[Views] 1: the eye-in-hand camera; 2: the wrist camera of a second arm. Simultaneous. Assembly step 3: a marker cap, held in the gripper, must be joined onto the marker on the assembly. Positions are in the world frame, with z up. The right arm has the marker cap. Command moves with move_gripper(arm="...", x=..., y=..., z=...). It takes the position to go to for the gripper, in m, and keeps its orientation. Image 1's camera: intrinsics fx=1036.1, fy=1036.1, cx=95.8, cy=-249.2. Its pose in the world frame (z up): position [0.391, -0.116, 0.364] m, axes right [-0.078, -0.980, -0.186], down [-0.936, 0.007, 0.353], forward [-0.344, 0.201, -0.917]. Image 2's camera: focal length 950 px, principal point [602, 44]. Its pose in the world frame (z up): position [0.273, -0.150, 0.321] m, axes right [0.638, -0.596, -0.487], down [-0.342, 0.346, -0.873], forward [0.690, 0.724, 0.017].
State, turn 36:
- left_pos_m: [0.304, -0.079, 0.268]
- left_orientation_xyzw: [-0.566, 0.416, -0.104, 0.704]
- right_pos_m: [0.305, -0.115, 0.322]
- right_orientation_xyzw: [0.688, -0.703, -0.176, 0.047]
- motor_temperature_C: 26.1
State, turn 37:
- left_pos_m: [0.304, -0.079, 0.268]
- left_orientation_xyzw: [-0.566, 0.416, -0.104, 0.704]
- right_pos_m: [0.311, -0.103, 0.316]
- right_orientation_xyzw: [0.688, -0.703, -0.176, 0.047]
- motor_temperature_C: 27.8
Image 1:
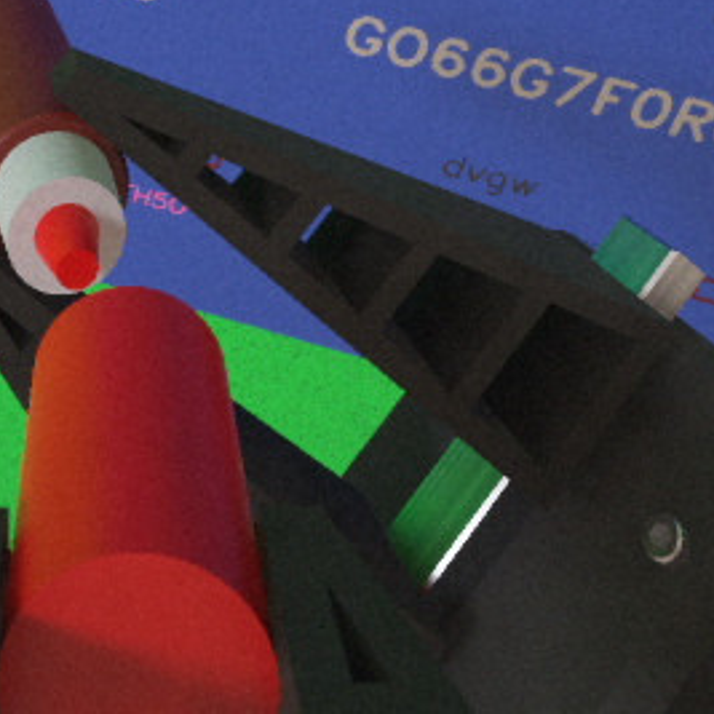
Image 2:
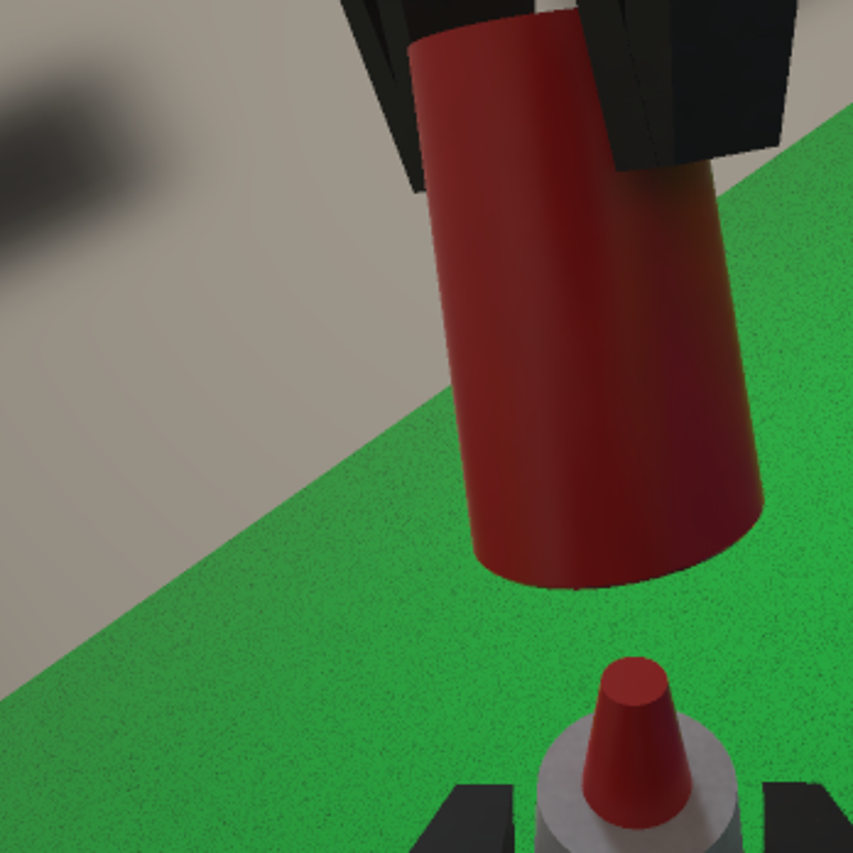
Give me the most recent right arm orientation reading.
[0.688, -0.703, -0.176, 0.047]

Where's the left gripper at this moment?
[0.304, -0.079, 0.268]

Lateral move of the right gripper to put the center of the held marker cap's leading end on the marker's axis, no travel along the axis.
move_gripper(arm="right", x=0.314, y=-0.101, z=0.316)
